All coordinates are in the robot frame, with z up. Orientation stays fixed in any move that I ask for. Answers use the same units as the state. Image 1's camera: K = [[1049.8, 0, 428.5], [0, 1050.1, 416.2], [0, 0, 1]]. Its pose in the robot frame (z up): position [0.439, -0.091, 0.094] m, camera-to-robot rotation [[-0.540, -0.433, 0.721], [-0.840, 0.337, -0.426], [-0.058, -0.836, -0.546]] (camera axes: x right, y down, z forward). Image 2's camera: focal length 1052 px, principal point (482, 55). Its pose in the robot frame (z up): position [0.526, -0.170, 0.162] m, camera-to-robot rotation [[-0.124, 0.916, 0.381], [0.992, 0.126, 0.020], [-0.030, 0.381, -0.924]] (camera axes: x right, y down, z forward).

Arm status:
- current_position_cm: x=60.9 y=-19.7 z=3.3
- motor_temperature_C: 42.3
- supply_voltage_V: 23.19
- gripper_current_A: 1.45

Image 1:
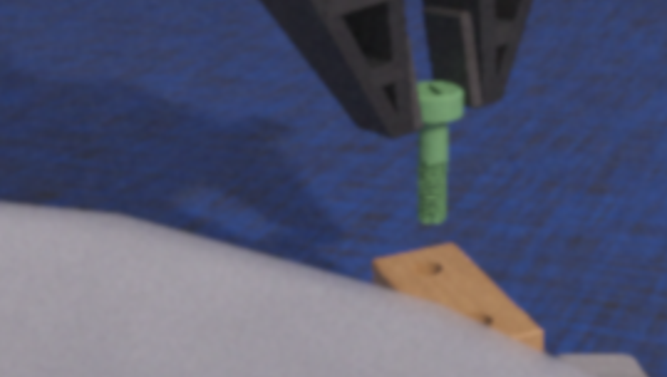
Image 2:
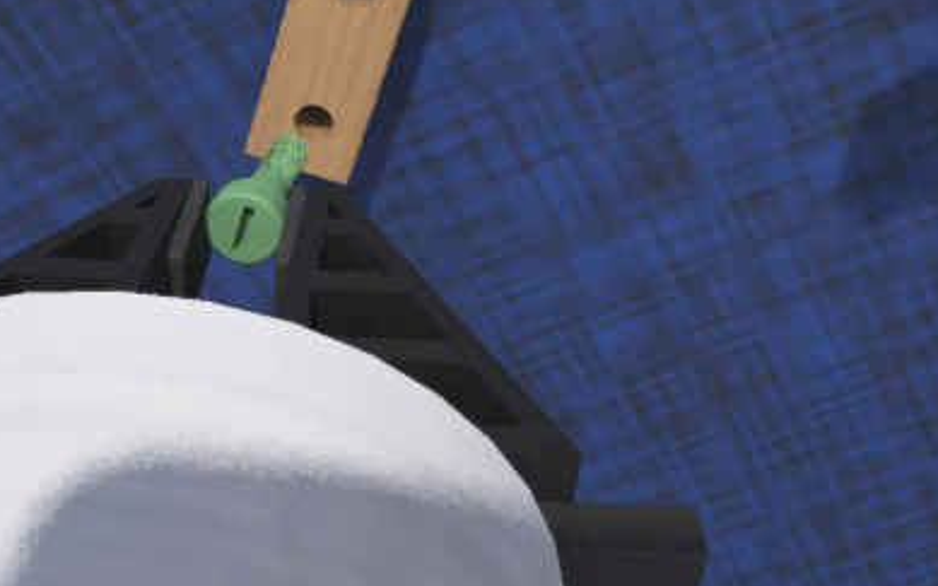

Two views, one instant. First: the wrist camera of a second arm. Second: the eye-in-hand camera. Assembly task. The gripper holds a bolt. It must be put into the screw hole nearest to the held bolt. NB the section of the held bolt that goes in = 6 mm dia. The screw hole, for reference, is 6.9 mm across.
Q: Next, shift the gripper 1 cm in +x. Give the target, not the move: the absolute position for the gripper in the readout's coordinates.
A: x=61.9 y=-19.7 z=3.3

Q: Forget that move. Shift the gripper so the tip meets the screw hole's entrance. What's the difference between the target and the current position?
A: x=0.0 y=0.2 z=-1.1
